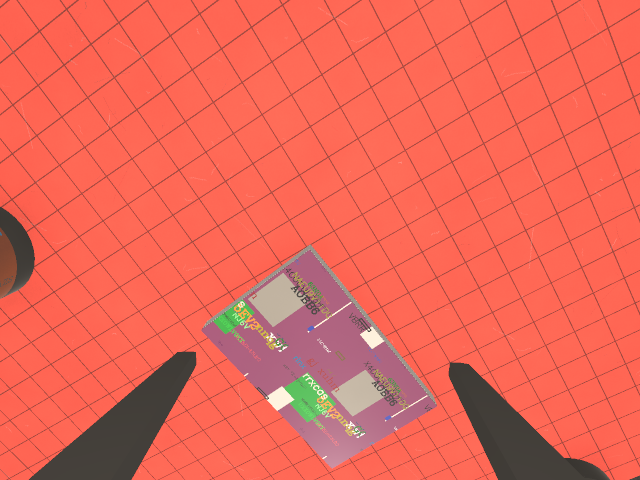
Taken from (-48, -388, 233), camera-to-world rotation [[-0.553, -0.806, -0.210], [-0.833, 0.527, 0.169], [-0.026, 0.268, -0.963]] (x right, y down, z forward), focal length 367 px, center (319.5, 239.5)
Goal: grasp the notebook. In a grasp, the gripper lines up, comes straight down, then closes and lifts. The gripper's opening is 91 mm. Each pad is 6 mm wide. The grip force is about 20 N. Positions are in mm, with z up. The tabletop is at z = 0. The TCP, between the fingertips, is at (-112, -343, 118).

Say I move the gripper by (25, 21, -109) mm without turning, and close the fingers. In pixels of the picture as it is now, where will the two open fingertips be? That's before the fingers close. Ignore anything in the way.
(206, 246) and (347, 251)

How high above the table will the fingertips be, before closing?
9 mm

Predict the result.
A finger catches its edge, and pushes it aside.
